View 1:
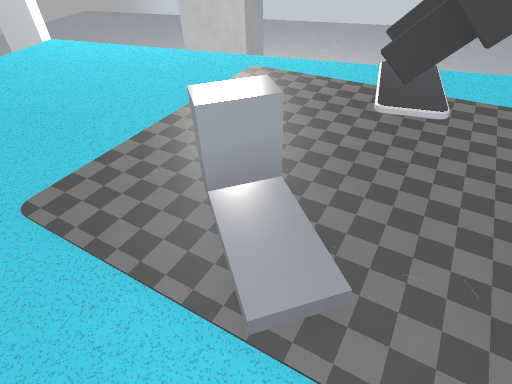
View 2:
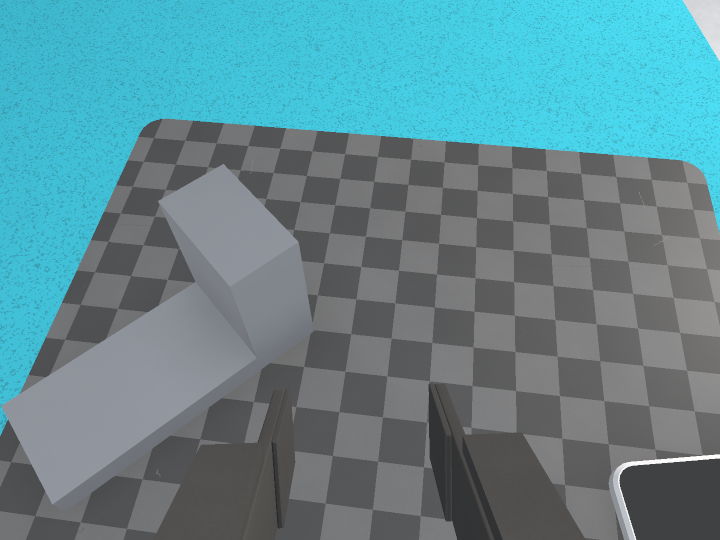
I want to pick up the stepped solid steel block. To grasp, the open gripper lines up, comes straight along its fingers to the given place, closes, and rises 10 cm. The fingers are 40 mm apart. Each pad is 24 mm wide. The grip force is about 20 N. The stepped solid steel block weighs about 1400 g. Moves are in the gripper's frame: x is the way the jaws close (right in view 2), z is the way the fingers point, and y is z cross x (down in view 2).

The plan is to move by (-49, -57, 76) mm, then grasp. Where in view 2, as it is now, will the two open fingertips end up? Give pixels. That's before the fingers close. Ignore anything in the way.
(181, 210) and (281, 207)

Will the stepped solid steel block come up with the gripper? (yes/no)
no
